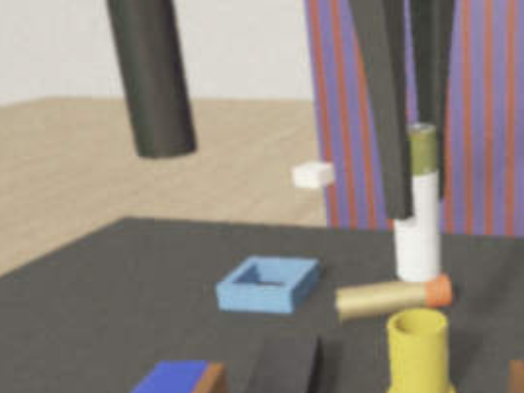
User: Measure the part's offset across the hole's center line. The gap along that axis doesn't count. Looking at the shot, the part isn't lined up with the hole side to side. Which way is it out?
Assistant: Right
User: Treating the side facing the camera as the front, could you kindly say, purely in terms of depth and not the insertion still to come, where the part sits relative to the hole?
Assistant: Behind it
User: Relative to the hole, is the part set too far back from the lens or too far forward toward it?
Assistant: Too far back from the lens, 3.7 mm.
